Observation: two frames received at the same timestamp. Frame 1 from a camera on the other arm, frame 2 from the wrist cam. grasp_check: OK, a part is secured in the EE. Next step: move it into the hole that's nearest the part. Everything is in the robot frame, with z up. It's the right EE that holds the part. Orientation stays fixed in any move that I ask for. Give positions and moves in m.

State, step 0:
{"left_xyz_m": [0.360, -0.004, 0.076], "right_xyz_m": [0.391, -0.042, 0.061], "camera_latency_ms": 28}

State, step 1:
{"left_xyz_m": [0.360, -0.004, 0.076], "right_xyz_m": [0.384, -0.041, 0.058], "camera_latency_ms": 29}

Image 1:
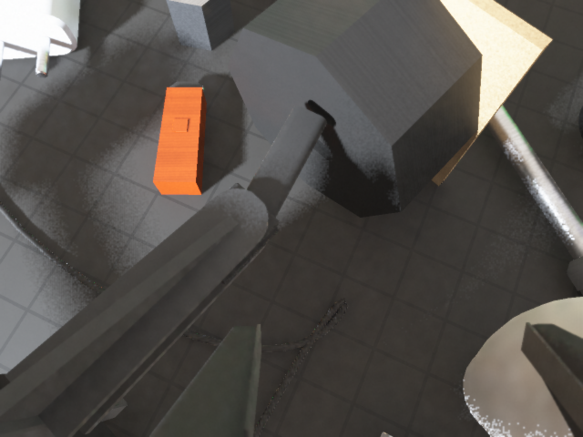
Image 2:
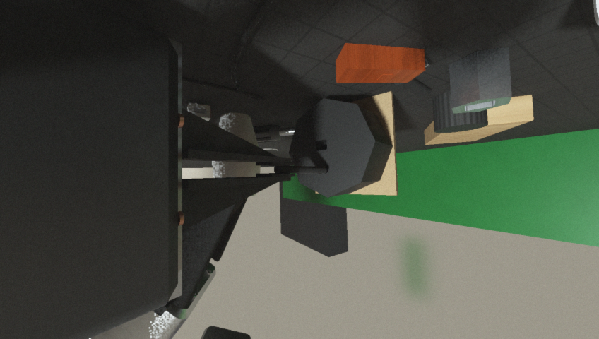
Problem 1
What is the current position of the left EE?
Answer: [0.360, -0.004, 0.076]
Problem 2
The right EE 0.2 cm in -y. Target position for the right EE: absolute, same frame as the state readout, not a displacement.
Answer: [0.384, -0.043, 0.058]
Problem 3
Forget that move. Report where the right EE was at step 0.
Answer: [0.391, -0.042, 0.061]
